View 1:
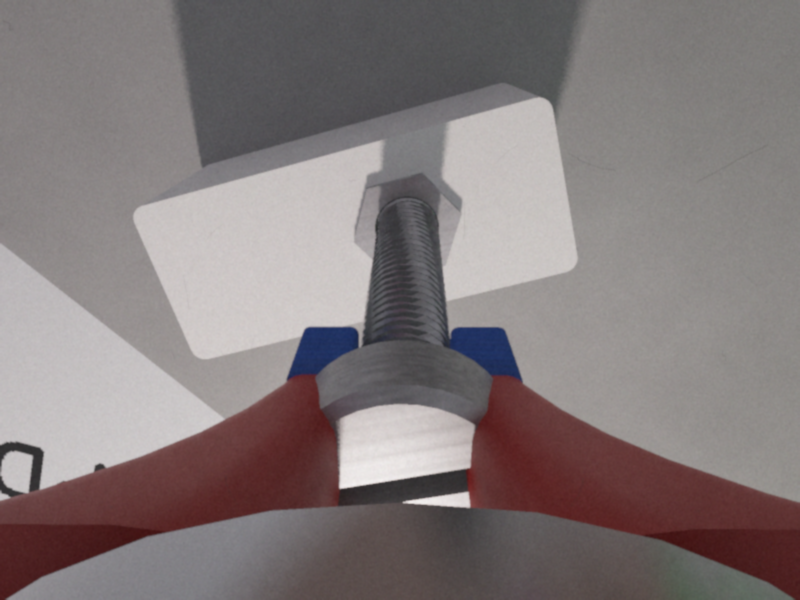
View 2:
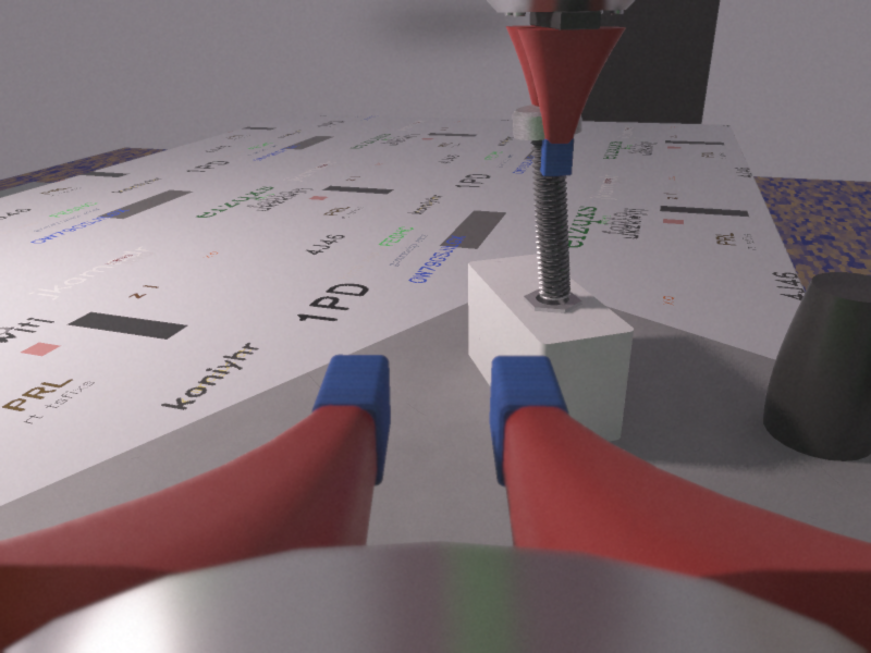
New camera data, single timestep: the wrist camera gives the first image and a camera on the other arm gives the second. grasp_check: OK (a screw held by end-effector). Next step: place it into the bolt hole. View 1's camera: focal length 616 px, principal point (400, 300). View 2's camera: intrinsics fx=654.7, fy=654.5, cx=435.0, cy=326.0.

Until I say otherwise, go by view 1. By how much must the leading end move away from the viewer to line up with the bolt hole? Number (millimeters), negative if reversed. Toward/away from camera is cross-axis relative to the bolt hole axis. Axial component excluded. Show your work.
View 1: leading end at (407, 225), bolt hole at (407, 228)
View 2: leading end at (555, 294), bolt hole at (552, 298)
Let g be the gap along the axis, d the offset away from view 1's camera, and s the offset to the right in view 1
s ≈ 0.1 mm
In view 1 it looks -0.6 mm out along the axis: 0.28 g + 0.96 d = -0.6
In view 2 it looks 1.9 mm out along the axis: 0.92 g - 0.08 d - 0.39 s = 1.9
Solving: g = 2.0 mm, d = -1.2 mm
=> 1.2

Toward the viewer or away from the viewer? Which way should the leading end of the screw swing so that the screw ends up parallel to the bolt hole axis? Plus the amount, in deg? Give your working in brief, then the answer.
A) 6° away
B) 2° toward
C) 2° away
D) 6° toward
Leading end at (407, 225)
50 mm back along its center line: (405, 325)
If it were straight, that would be at (408, 301)
The difference has a component of 24.5 px away from the viewer
At about 5.0 px/mm, that's 24.5 / 5.0 = 4.9 mm
Its tail end leans asin(4.9 / 50) = 6° that way, so its leading end points toward the viewer
=> A

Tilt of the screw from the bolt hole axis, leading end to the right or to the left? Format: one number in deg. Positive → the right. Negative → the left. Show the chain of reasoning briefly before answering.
Leading end at (407, 225)
50 mm back along its center line: (405, 325)
If it were straight, that would be at (408, 301)
The difference has a component of 2.6 px to the left
At about 5.46 px/mm, that's 2.6 / 5.46 = 0.5 mm
Its tail end leans asin(0.5 / 50) = 1° that way, so its leading end points to the right
=> 1
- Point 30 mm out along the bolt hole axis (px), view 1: (407, 267)
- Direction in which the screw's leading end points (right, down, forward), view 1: [0.02, -0.47, 0.88]
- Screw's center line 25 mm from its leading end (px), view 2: (552, 247)
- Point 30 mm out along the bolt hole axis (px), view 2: (555, 241)
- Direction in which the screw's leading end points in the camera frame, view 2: [0.12, 0.90, 0.42]
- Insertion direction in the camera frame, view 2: [0.02, 0.90, 0.44]
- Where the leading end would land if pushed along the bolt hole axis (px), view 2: (554, 298)
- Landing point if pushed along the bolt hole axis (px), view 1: (407, 223)

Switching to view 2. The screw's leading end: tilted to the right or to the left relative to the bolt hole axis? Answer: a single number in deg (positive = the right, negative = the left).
6
